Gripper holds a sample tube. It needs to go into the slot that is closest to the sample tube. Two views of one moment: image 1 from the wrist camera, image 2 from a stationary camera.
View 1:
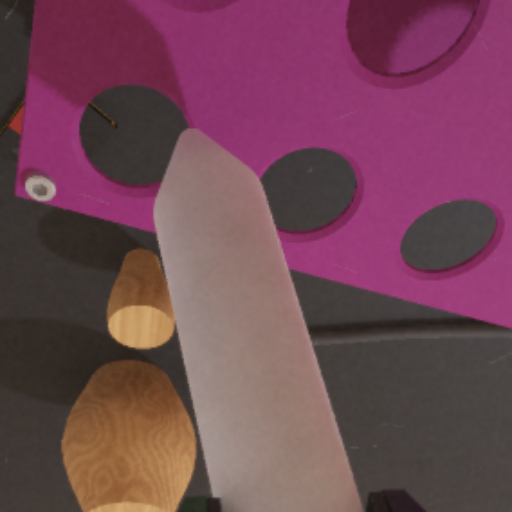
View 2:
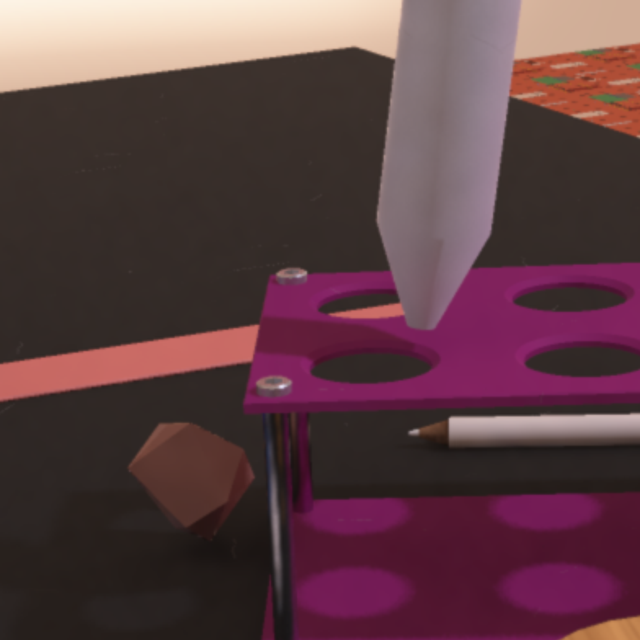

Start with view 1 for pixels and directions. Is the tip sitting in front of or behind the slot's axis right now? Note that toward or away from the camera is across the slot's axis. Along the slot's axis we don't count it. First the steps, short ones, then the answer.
View 1: tip at (191, 140), slot at (135, 144)
View 2: tip at (421, 326), slot at (370, 360)
Let g be the gap along the axis, d the offset away from view 1's camera, and s the offset to the right in view 1
s ≈ 12.0 mm
In view 1 it looks -1.6 mm out along the axis: 0.6 g + 0.79 d - 0.05 s = -1.6
In view 2 it looks 6.6 mm out along the axis: 0.95 g - 0.3 d + 0.08 s = 6.6
Solving: g = 4.5 mm, d = -4.7 mm
Answer: in front

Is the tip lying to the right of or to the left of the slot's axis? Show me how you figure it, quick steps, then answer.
Tip at (191, 140), slot at (135, 144)
Gap along the axis ≈ 4.4 mm
Pushed straight in, it lands at (190, 126)
Its miss has a component of 55.7 px to the right
Scale that way ≈ 4.66 px/mm
Offset = 55.7 / 4.66 = 12.0 mm
Answer: right

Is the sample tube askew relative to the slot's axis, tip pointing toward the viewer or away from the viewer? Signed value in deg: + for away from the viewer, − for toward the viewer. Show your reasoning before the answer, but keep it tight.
If it were straight, the sample tube would be seen about 37° from end-on
It's seen about 37° from end-on
Its back end leans 37 - 37 = 0°
Answer: 0

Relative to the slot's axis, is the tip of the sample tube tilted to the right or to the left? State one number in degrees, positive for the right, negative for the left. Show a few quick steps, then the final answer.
Tip at (191, 140)
50 mm back along its center line: (240, 328)
If it were straight, that would be at (197, 334)
The difference has a component of 42.8 px to the right
At about 5.51 px/mm, that's 42.8 / 5.51 = 7.8 mm
Its back end leans asin(7.8 / 50) = 9° that way, so its tip points to the left
Answer: -9
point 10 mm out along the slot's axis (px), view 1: (134, 177)
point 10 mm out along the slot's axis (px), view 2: (368, 312)
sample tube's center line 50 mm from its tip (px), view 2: (452, 73)
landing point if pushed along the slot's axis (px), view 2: (421, 346)

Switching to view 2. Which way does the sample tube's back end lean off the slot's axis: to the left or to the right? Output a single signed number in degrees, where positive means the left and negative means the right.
-8
